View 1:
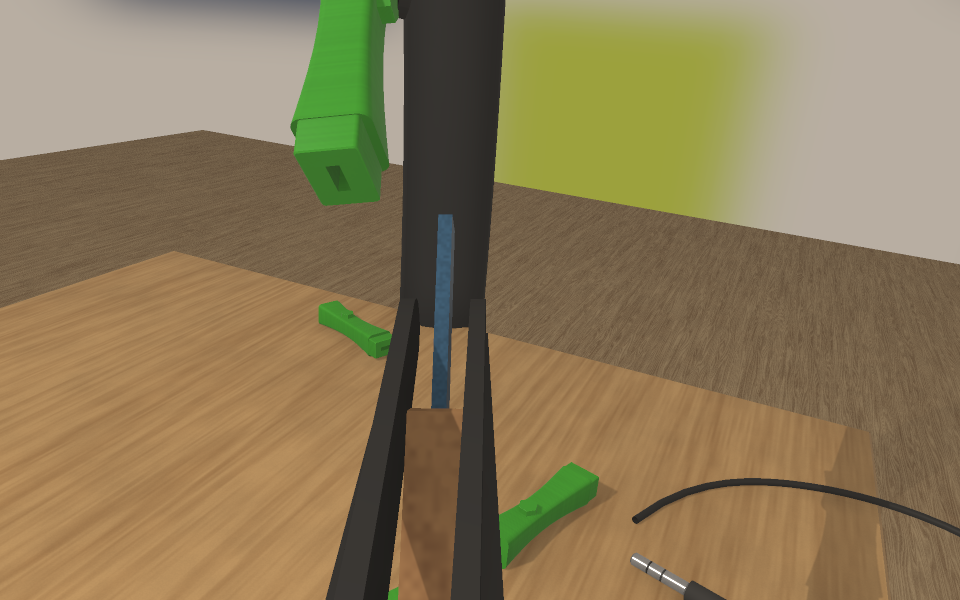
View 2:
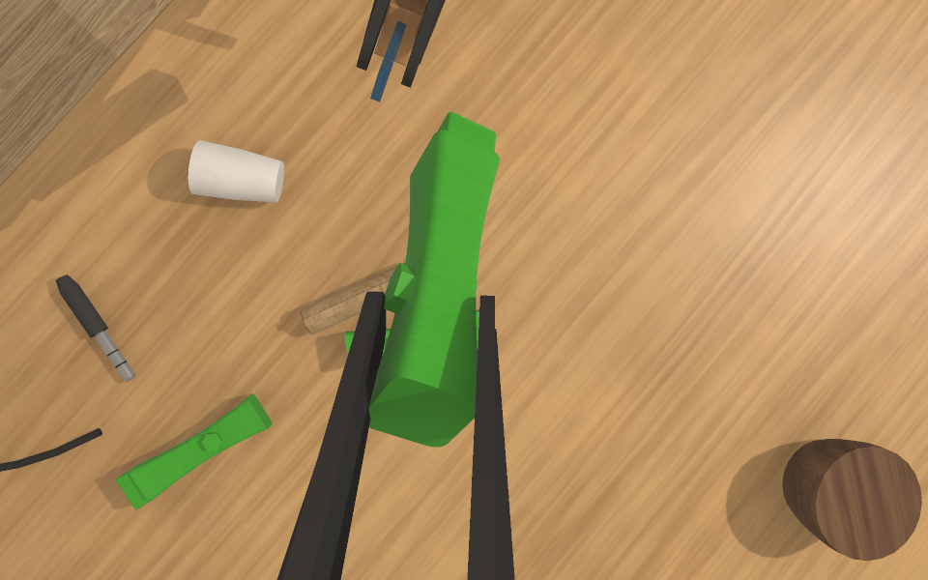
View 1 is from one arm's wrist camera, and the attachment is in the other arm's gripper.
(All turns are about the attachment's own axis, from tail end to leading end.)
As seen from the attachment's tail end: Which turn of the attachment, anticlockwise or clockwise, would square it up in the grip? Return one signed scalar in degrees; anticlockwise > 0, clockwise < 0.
26
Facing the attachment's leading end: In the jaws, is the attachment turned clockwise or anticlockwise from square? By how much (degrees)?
Anticlockwise, 26°
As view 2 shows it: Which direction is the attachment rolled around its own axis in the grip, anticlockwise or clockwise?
Clockwise
